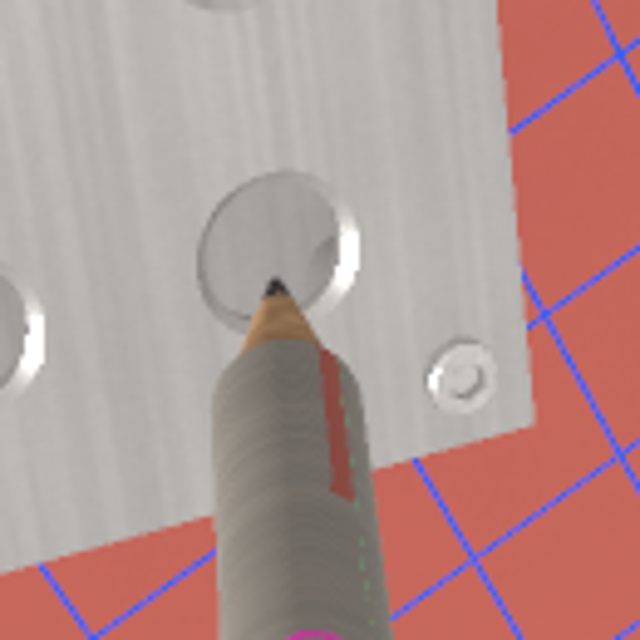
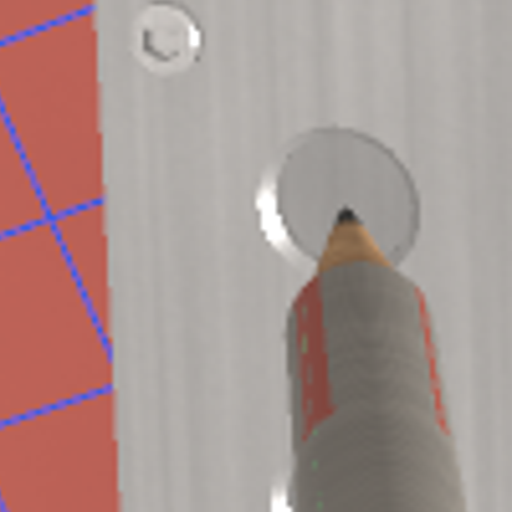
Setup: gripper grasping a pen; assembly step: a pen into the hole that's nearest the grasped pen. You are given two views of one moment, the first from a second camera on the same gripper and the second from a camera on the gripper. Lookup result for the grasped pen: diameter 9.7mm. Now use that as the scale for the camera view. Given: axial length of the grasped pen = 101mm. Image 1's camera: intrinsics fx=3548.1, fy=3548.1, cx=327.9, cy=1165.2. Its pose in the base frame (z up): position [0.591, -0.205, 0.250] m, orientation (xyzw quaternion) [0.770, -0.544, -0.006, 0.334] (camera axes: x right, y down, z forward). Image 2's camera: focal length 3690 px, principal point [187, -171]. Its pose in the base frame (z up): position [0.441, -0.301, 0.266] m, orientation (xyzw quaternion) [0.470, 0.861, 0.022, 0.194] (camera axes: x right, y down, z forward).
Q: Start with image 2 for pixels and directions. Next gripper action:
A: Swing the pen's rear end 18 degrees to the left, pivoting on its leading end. Move the pen 1 mm to the left and 1 mm toward the bottom of the picture. Then push it straight in.
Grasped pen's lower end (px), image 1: [275, 284]
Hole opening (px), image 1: [278, 256]
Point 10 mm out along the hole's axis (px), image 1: [329, 304]
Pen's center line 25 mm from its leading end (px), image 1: [288, 429]
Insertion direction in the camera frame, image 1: [-0.36, -0.52, 0.78]
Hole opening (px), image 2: [339, 206]
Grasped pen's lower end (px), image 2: [345, 214]
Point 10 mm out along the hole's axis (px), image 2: [298, 252]
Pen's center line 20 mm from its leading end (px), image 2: [358, 320]
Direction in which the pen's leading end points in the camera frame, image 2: [0.00, -0.24, 0.97]
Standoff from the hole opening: 3 mm
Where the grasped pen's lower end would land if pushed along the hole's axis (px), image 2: [358, 200]
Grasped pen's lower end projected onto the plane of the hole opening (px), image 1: [259, 269]
